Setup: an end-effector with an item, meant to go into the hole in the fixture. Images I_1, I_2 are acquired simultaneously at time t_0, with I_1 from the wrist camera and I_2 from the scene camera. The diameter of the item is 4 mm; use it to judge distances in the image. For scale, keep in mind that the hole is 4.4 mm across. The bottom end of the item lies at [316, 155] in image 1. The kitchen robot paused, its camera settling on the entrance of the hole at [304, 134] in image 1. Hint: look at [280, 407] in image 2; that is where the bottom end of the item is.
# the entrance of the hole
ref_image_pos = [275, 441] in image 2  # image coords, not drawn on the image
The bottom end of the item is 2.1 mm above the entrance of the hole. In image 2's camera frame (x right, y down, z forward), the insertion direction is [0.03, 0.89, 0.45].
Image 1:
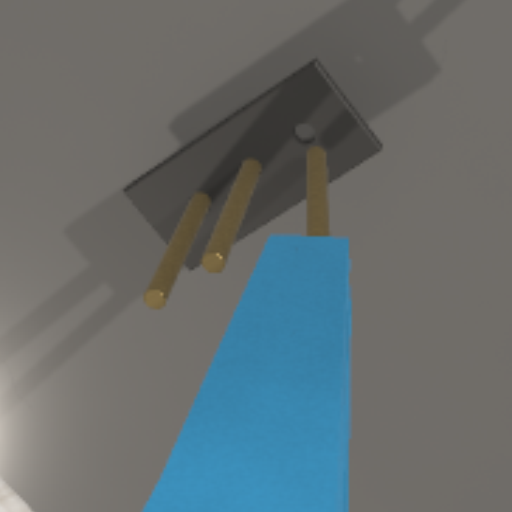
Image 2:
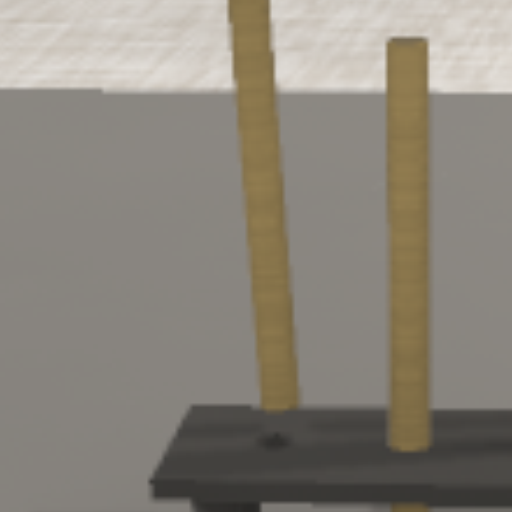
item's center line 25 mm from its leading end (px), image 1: [317, 218]
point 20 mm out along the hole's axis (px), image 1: [290, 176]
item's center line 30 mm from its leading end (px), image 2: [256, 101]
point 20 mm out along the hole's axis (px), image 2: [269, 242]
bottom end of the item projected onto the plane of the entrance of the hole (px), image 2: [281, 427]
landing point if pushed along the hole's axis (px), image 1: [317, 151]
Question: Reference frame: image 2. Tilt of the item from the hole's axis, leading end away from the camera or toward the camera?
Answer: toward
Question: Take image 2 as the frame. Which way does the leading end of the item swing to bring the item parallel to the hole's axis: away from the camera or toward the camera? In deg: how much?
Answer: away, 7 degrees
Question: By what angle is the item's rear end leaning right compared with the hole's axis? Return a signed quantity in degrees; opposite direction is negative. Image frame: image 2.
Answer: -3
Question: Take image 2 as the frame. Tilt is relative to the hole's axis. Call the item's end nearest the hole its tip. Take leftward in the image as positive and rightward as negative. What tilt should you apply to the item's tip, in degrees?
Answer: 3°
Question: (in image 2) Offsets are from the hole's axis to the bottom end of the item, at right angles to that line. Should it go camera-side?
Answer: Yes.
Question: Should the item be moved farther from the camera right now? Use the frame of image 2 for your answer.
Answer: No
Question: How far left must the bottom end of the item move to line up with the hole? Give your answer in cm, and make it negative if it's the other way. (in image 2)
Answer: +0.1
